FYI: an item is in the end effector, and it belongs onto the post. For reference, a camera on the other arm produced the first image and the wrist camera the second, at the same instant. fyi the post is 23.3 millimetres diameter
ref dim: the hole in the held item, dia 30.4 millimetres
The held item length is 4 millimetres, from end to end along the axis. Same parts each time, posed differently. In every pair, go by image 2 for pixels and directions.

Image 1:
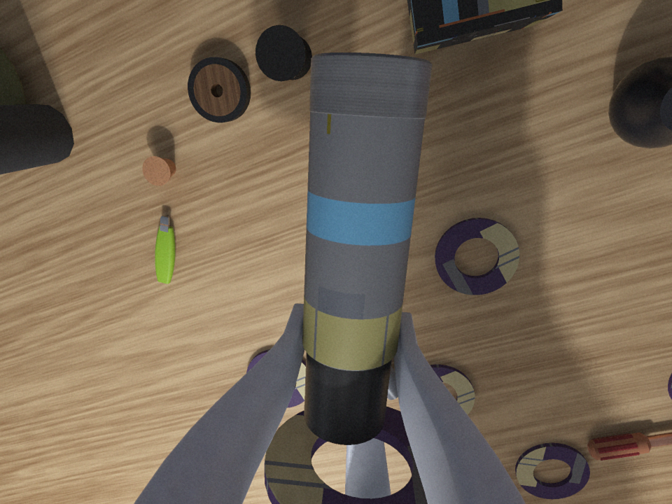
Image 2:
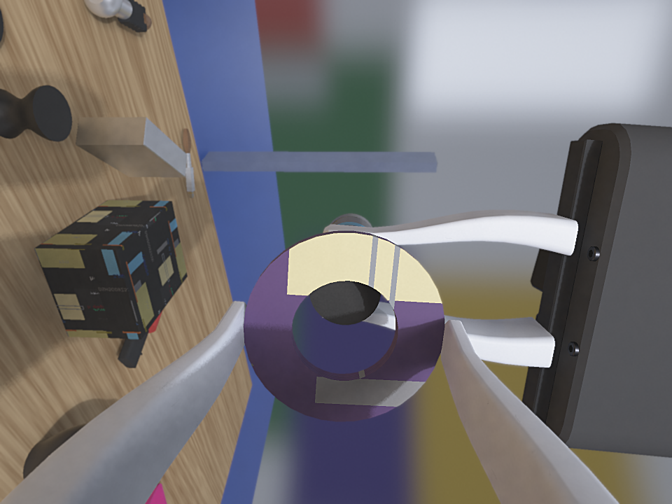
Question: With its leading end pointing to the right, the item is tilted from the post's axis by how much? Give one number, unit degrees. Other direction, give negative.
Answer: -5
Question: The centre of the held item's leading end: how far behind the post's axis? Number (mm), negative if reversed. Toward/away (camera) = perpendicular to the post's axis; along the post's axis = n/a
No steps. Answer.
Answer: +6.2
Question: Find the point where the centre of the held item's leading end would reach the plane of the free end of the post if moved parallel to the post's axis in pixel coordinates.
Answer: [345, 309]

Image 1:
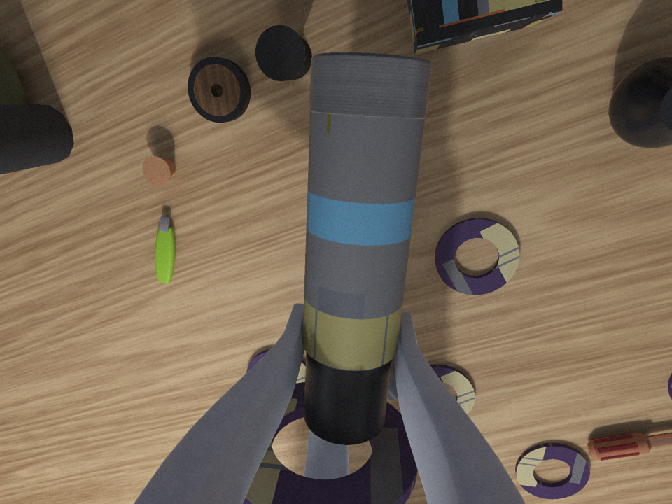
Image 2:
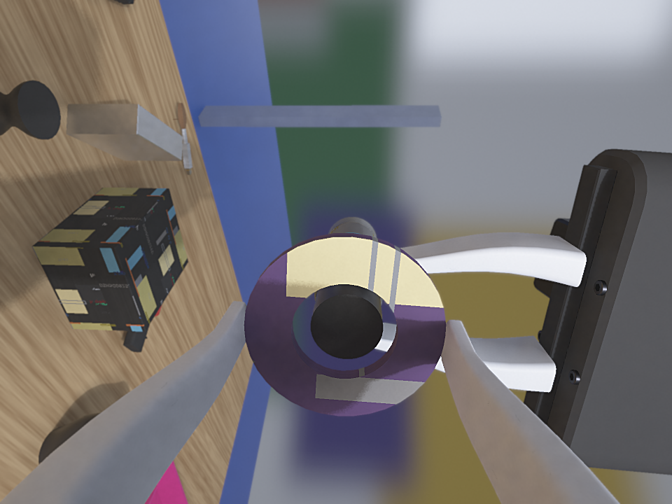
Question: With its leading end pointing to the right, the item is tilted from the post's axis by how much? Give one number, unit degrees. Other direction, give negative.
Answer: -1
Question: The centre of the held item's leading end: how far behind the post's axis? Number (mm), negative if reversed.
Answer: -5.9
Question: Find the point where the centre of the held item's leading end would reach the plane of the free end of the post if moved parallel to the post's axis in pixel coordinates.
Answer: [345, 310]

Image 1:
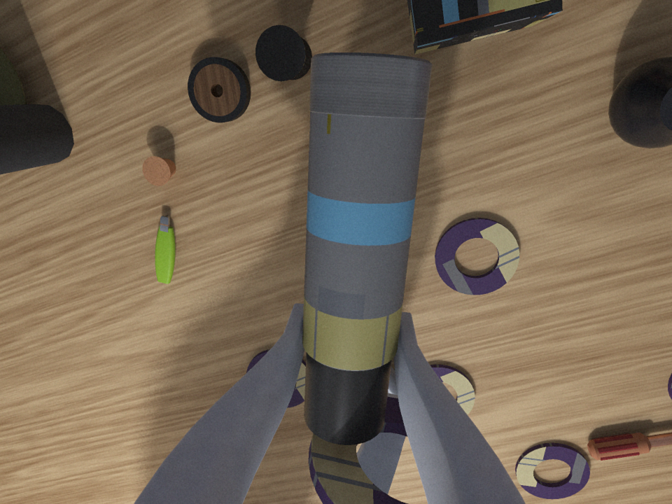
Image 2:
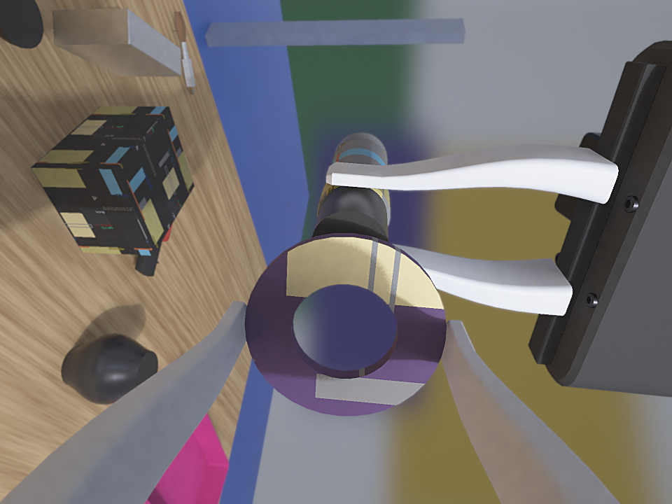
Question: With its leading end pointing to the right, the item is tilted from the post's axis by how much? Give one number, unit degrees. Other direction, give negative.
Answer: -1
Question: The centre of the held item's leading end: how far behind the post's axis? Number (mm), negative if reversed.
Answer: +19.2
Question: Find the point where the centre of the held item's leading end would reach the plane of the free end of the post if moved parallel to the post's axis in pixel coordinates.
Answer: [347, 299]

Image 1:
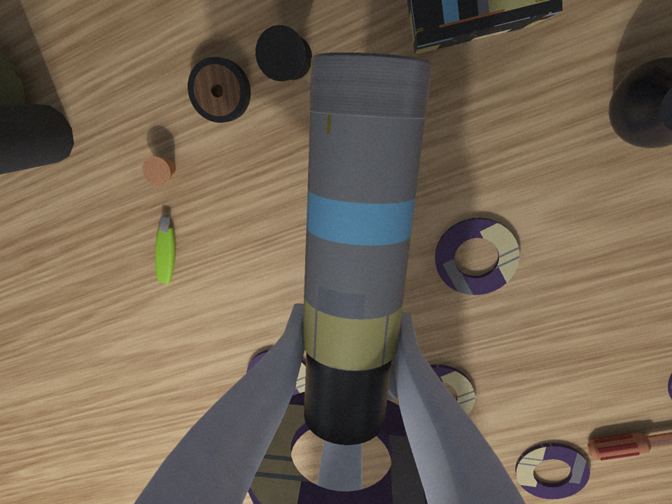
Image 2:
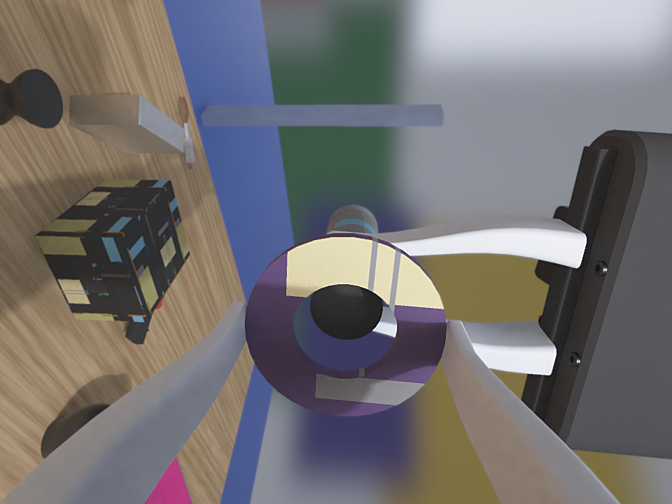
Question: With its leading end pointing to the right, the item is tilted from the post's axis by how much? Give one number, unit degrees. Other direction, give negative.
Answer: 0
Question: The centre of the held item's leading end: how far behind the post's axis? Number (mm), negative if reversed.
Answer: 0.0
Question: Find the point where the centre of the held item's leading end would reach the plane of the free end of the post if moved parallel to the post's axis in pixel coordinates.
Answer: [346, 307]
